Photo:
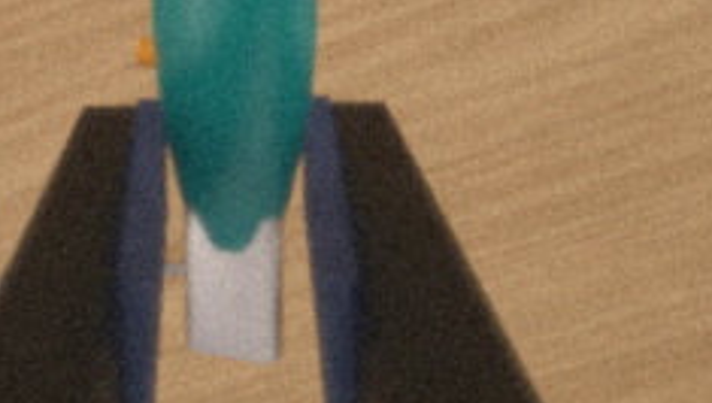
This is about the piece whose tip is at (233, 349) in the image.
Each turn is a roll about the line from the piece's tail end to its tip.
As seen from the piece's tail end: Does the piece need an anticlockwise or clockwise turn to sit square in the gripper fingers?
anticlockwise
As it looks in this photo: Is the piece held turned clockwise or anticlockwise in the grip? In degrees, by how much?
18° clockwise
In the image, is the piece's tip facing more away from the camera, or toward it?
away
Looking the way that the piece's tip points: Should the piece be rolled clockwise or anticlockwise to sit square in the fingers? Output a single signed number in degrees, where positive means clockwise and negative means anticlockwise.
-18
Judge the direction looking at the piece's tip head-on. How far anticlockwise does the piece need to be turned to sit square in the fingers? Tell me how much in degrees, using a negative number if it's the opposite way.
-18
